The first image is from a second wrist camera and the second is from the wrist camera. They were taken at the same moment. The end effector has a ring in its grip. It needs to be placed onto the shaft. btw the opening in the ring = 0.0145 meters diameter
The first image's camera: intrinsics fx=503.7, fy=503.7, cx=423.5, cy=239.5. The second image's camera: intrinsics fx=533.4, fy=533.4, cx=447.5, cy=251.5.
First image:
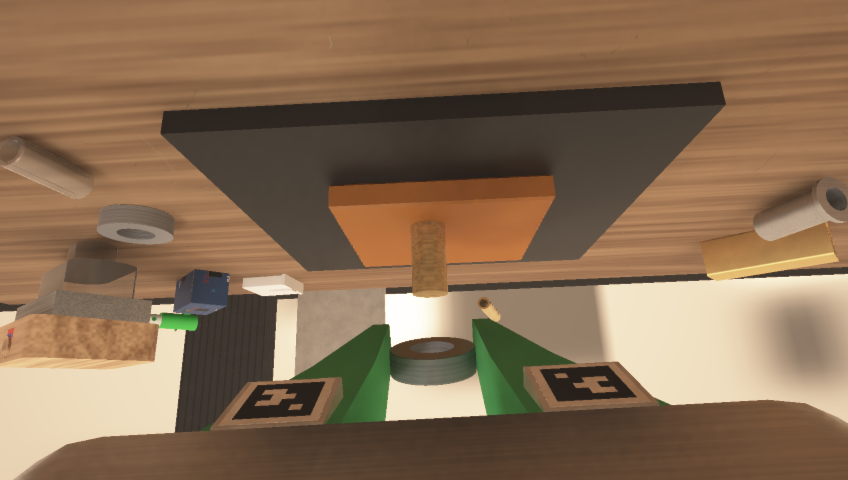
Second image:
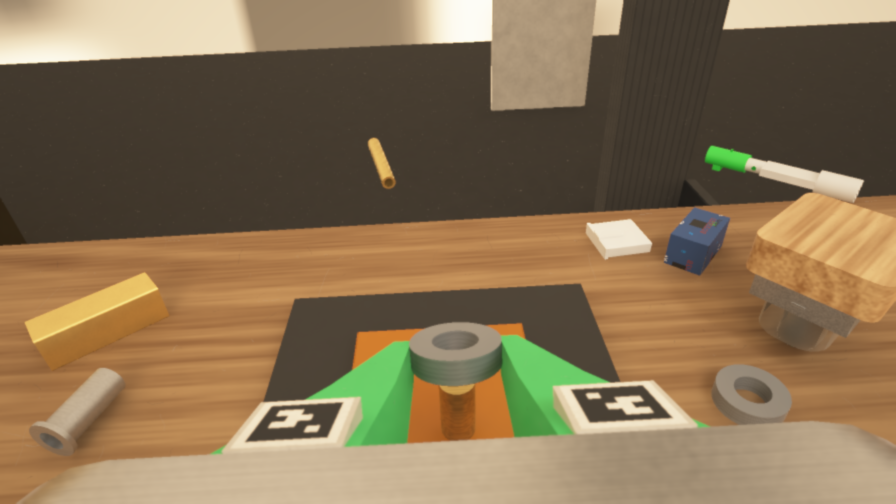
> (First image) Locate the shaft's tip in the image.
(430, 294)

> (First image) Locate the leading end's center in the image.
(432, 347)

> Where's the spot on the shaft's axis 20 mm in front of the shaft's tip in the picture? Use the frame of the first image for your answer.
(432, 350)

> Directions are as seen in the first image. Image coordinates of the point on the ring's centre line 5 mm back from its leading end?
(433, 362)

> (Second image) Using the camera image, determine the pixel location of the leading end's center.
(456, 364)

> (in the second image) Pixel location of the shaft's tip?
(456, 380)

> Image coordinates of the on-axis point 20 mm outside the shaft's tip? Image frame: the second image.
(455, 338)

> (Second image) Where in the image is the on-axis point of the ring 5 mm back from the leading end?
(455, 349)

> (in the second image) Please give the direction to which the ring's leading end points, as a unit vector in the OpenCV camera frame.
[0.06, 0.97, 0.25]

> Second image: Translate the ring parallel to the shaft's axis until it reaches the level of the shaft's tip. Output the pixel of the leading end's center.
(458, 406)

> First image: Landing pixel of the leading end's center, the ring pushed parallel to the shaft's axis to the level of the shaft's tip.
(429, 287)

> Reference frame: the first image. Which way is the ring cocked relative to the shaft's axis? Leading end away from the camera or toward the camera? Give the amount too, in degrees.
toward, 20 degrees

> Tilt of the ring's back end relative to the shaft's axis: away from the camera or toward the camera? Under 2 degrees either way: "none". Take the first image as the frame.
away

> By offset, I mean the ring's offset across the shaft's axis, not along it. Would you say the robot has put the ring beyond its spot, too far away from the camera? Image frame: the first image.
No

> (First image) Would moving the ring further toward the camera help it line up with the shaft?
No
